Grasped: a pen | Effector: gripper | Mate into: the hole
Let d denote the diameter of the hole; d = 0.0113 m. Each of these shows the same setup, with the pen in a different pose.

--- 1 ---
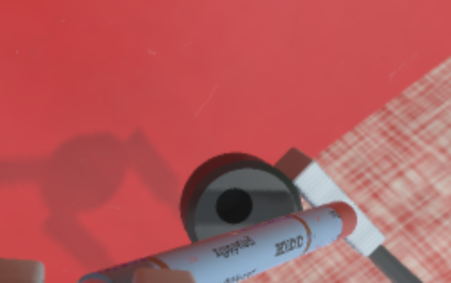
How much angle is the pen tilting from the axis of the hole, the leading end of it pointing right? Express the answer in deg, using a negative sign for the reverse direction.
34

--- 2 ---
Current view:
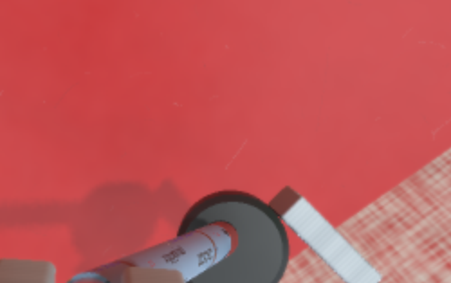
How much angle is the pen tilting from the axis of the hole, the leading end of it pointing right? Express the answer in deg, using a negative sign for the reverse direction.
11

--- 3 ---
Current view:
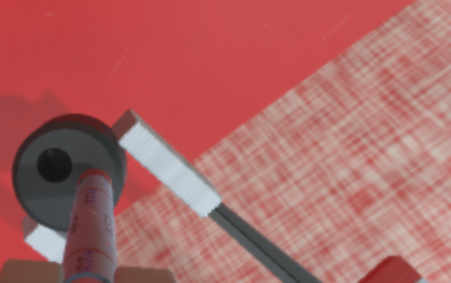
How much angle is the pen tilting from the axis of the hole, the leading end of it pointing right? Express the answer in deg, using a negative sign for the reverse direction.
-5

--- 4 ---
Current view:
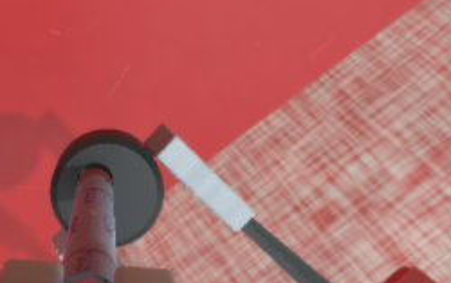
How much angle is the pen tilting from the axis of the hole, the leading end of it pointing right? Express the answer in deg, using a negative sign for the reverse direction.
0

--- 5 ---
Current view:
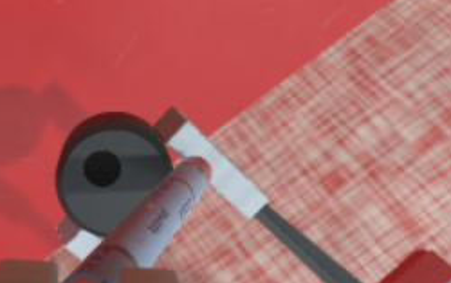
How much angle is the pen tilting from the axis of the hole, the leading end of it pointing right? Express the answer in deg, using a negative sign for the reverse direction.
14

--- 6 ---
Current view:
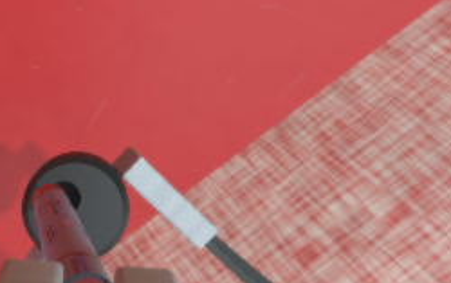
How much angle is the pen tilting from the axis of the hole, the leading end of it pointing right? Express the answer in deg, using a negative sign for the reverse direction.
-6

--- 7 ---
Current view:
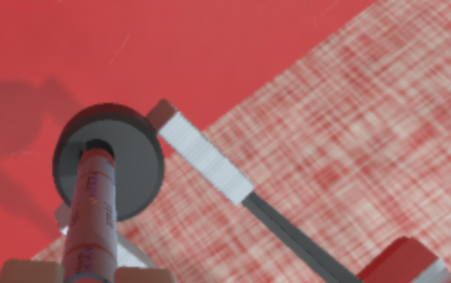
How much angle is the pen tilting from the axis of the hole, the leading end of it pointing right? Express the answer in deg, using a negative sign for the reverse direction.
0

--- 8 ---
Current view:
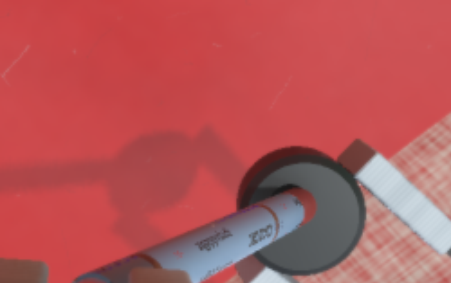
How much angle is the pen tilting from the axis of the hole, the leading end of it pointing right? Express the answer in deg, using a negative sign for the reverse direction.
22
